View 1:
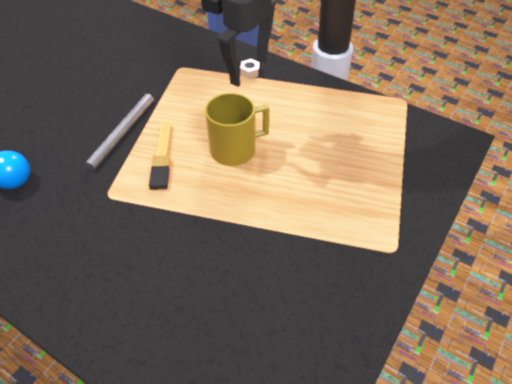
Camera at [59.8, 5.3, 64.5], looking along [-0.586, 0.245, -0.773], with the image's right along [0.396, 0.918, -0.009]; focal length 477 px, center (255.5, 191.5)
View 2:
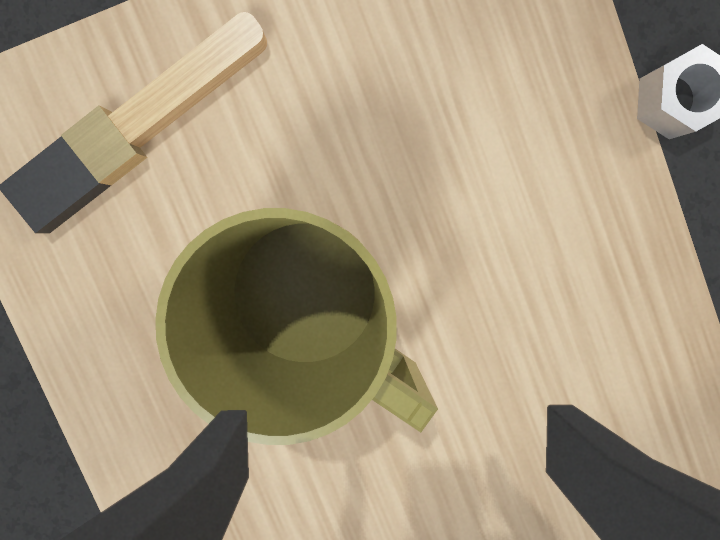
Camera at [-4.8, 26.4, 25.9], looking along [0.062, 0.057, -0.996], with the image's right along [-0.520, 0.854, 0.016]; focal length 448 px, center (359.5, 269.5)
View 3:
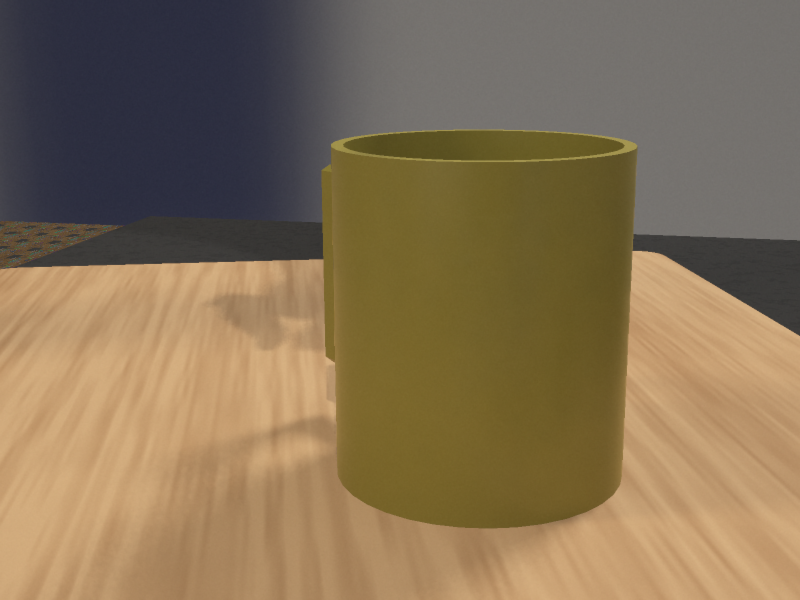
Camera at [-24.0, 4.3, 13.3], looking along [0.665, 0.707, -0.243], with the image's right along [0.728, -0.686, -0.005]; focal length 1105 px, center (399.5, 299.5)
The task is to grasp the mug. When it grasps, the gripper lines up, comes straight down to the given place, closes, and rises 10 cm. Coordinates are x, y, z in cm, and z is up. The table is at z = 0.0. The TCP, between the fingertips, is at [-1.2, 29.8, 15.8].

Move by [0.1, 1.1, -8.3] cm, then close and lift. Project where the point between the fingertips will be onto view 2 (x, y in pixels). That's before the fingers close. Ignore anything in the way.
[399, 366]

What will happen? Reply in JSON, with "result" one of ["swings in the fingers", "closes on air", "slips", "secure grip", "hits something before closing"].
{"result": "secure grip"}

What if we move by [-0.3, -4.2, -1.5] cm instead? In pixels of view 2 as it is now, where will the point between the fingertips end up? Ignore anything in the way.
[260, 325]

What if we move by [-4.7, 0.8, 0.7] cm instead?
[548, 293]
